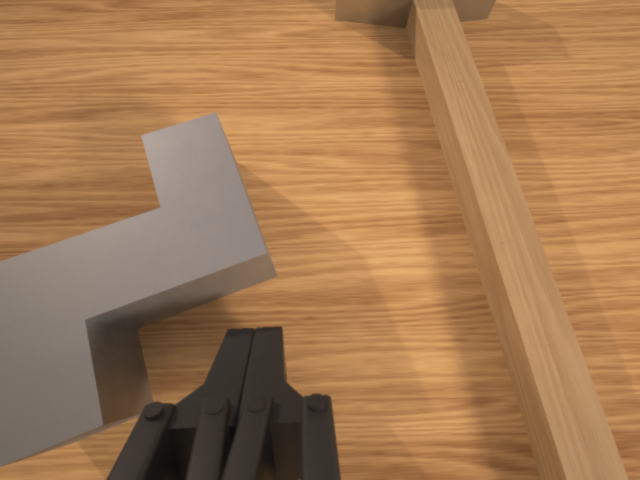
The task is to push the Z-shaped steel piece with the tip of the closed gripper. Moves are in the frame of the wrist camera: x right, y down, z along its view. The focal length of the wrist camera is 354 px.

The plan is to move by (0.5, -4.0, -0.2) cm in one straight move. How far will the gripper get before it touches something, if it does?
About 2.2 cm

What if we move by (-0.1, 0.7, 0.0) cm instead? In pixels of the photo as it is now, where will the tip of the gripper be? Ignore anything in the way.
(254, 373)

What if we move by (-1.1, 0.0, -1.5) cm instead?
(214, 368)
